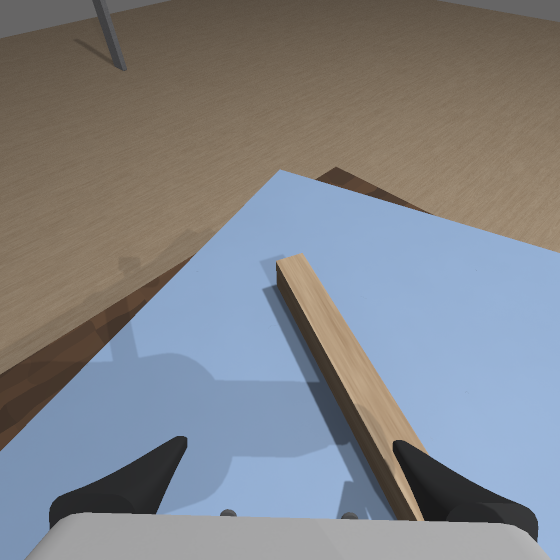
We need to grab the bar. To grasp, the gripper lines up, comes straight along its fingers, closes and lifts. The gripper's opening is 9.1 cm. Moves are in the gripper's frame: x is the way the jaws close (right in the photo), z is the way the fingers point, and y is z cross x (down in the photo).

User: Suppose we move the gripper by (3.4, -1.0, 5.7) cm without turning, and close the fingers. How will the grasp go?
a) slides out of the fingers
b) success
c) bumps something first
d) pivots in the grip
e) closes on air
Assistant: b

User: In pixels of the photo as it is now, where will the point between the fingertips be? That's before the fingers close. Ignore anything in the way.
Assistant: (346, 378)
